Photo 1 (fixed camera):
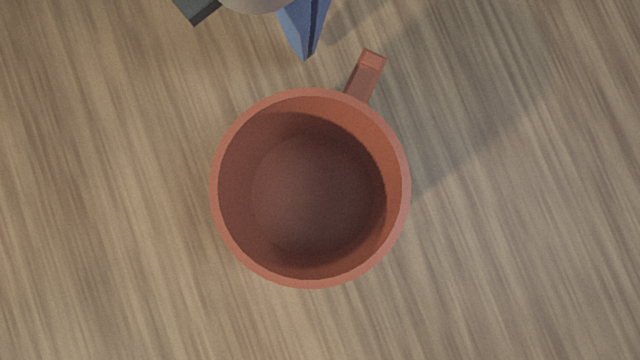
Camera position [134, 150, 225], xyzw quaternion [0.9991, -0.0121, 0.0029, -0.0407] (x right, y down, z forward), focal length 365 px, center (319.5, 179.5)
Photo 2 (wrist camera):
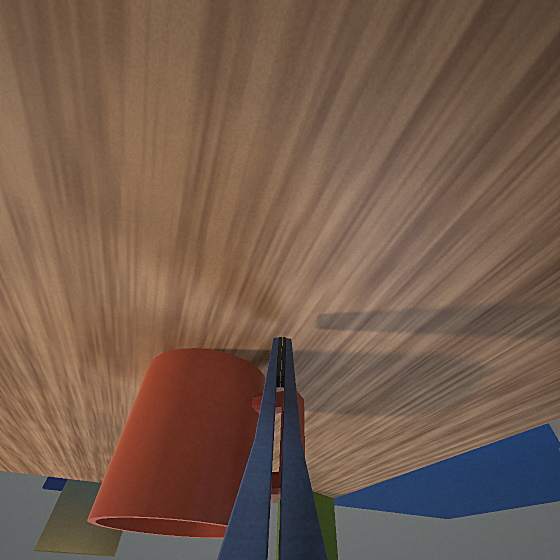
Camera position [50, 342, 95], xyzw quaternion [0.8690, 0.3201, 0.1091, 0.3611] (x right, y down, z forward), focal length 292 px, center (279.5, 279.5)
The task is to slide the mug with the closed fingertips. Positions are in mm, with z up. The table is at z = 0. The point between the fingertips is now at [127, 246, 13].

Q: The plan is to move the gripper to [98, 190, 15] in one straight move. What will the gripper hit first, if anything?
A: The mug

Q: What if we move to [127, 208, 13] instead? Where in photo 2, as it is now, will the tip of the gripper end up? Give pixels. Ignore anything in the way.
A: [239, 371]

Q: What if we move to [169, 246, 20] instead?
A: [342, 384]

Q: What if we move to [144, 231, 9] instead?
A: [289, 359]

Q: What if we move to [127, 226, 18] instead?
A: [257, 366]
